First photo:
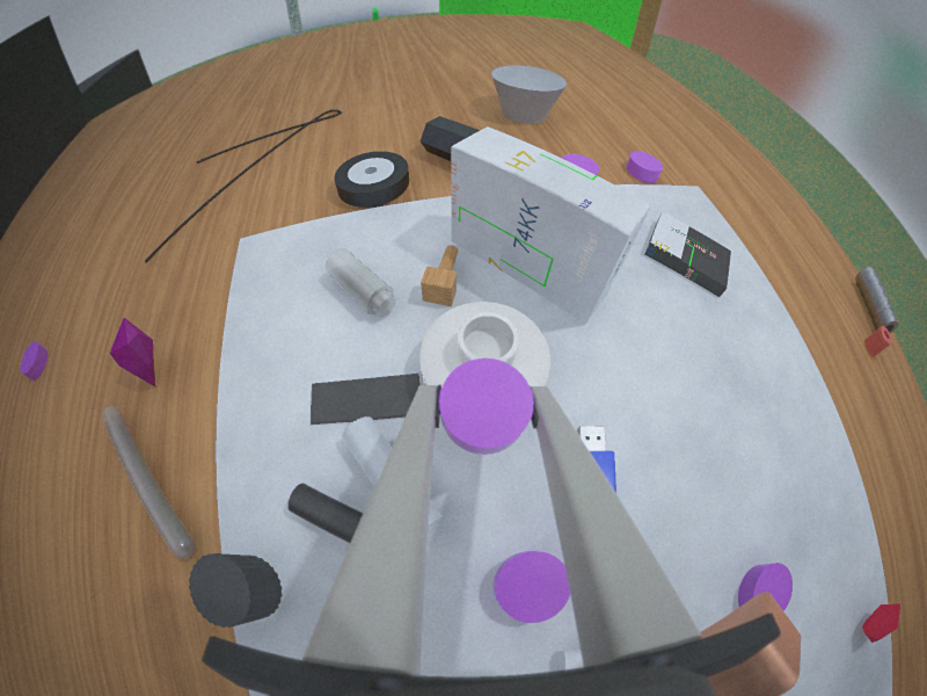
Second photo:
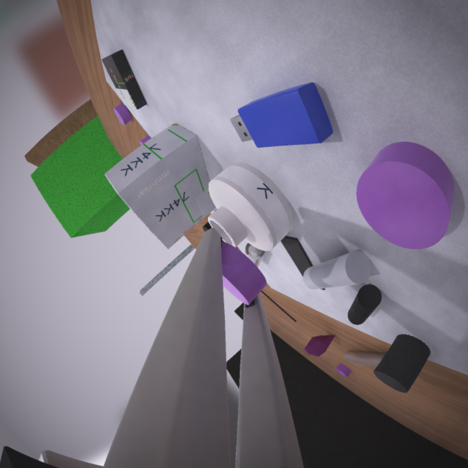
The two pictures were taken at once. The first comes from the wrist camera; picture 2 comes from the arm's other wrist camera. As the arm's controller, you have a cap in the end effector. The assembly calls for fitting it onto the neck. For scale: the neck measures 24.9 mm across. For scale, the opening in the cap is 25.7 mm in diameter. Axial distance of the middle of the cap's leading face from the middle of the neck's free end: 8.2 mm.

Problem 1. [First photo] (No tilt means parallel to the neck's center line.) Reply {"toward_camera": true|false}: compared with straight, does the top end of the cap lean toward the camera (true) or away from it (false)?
{"toward_camera": true}
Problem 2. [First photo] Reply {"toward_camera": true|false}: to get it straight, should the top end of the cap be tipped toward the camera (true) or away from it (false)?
{"toward_camera": false}
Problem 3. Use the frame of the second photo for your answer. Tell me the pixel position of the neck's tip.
[221, 233]
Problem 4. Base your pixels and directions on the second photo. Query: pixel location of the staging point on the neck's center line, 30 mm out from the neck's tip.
[183, 266]
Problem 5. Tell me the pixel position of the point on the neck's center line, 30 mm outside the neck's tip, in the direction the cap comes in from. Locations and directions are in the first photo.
[495, 290]
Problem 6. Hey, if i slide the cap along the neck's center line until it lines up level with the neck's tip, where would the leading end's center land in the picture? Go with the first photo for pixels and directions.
[482, 419]
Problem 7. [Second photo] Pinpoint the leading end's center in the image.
[243, 264]
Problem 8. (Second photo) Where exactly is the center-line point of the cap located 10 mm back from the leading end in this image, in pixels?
[228, 279]
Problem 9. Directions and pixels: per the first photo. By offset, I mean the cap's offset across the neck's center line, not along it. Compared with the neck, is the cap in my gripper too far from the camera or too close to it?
It's too close to the camera.
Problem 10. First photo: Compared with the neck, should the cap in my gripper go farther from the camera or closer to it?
It should go farther from the camera.
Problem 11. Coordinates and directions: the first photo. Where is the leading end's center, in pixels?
[484, 412]
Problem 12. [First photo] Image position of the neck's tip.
[488, 337]
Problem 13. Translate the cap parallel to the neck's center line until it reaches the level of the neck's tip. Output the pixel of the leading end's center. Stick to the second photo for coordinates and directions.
[255, 252]
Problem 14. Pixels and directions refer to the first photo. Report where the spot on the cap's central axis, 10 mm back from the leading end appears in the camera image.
[486, 403]
